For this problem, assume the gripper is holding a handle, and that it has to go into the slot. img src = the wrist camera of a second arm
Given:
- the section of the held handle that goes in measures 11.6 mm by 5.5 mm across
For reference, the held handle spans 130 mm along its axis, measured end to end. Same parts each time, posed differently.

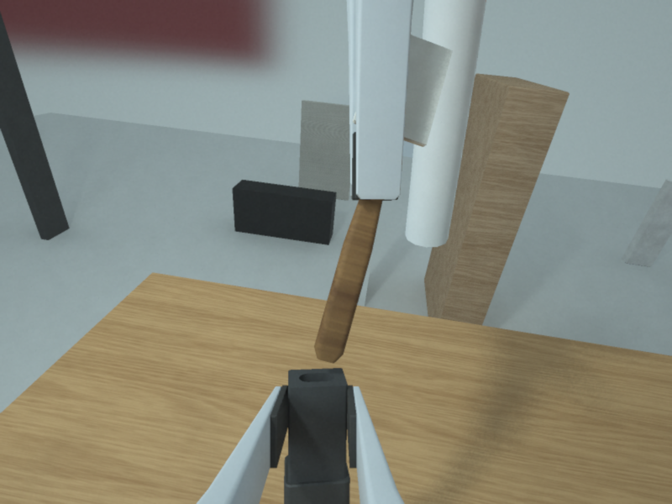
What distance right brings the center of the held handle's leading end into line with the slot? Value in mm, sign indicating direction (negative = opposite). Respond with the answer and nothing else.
-3.4

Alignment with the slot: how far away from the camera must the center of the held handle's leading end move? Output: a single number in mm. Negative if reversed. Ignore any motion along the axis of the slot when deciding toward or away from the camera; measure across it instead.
-0.5

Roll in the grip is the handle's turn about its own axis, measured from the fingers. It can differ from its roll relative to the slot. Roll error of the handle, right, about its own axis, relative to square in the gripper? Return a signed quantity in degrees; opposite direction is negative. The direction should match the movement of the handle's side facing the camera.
-1

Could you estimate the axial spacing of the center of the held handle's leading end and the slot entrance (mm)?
6.4 mm

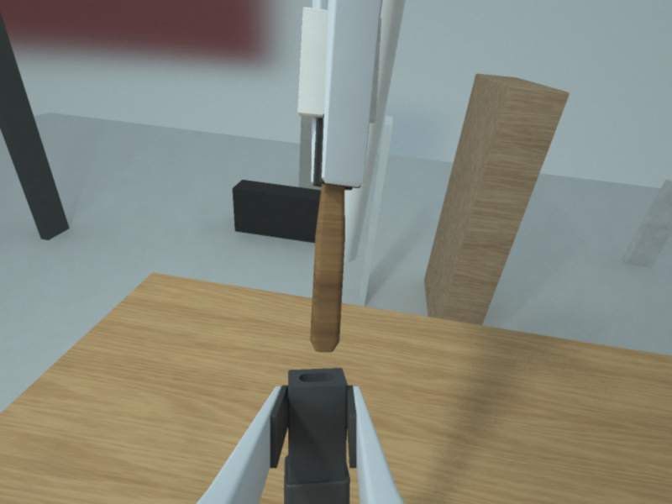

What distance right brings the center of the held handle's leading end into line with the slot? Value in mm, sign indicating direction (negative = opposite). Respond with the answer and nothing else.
-2.8

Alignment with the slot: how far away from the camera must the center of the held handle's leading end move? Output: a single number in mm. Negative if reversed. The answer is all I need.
-5.0

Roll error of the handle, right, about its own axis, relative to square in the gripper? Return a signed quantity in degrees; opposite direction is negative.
-15

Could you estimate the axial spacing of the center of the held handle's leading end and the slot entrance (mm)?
8.4 mm

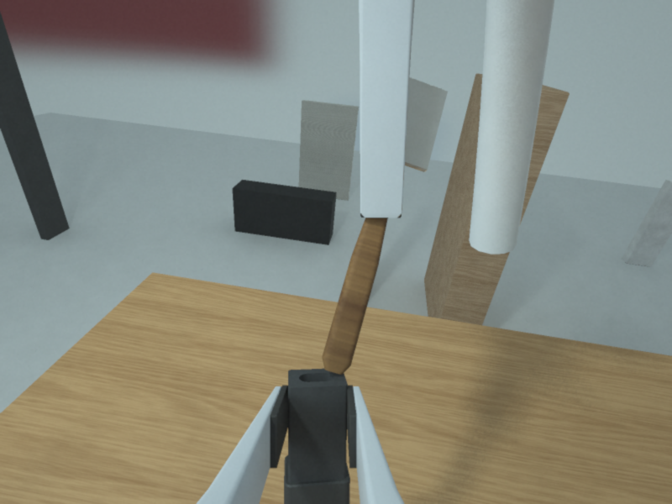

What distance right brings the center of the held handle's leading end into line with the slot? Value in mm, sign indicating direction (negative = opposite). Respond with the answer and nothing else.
-6.3

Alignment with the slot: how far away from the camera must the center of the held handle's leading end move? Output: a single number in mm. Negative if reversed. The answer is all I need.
-1.0

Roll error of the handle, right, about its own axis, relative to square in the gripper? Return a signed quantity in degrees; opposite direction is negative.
9

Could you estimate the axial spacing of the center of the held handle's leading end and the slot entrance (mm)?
1.7 mm

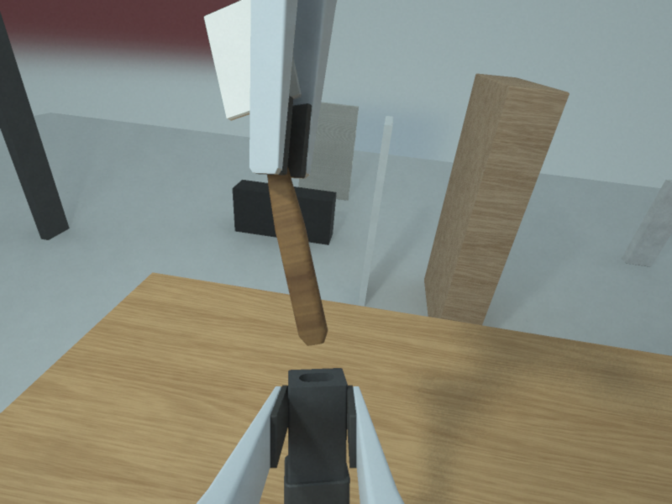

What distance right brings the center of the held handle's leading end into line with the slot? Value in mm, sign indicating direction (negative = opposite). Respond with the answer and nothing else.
0.5

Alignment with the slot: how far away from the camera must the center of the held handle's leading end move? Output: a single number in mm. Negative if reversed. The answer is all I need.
-0.7

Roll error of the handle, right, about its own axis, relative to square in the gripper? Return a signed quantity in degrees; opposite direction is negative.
26

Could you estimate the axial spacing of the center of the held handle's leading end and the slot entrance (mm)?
12.8 mm

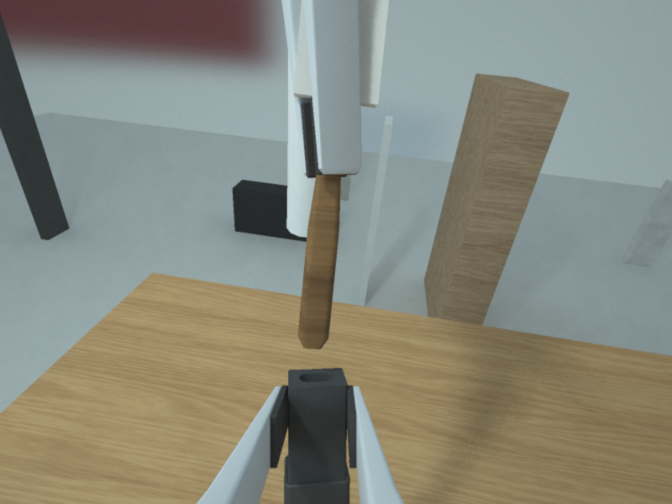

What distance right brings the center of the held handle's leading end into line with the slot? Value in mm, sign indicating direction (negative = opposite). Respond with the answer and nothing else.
1.8

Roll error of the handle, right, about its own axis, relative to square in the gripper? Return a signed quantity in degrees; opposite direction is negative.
-23

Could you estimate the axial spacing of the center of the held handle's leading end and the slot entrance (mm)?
11.6 mm

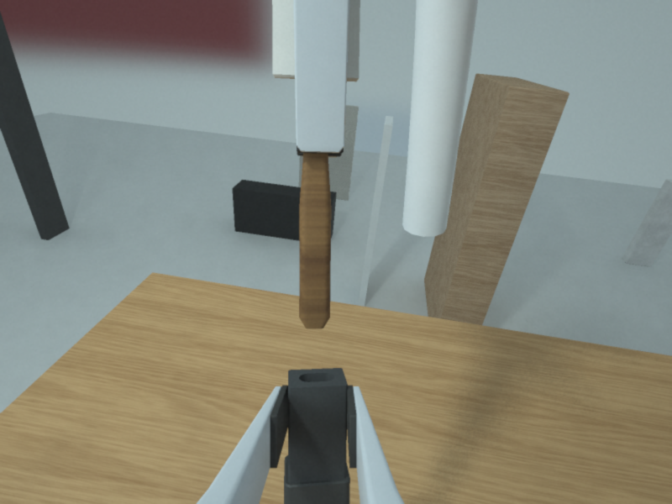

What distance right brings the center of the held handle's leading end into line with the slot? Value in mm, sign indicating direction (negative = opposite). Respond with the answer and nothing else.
0.9

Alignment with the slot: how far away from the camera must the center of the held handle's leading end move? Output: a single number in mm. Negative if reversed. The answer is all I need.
-1.4

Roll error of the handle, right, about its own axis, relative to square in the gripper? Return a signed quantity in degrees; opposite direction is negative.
0

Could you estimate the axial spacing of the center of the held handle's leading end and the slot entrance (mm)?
18.8 mm
